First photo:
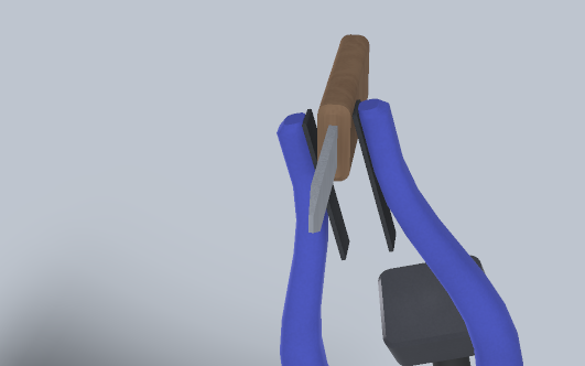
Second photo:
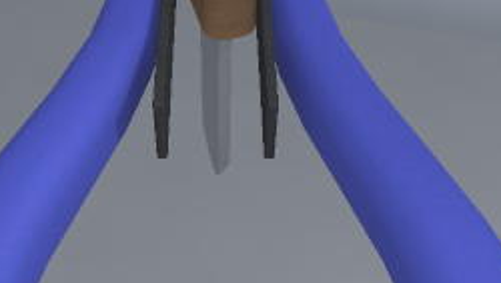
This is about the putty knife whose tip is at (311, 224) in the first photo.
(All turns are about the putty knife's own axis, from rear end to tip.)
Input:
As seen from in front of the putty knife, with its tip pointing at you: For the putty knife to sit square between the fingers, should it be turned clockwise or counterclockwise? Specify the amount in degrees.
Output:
Counterclockwise, 15.4°
